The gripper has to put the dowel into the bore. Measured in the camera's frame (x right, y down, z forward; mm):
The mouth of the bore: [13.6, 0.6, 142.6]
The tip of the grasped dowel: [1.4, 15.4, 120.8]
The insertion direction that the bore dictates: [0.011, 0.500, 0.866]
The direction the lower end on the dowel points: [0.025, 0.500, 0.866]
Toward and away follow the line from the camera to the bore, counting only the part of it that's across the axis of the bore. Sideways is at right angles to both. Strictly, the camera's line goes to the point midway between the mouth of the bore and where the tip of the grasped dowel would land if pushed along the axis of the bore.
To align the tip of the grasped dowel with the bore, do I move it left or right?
right

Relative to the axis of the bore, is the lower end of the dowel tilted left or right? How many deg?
0.8° right

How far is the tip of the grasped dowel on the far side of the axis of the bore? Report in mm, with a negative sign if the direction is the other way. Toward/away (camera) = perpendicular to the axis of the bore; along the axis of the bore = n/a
-24.9
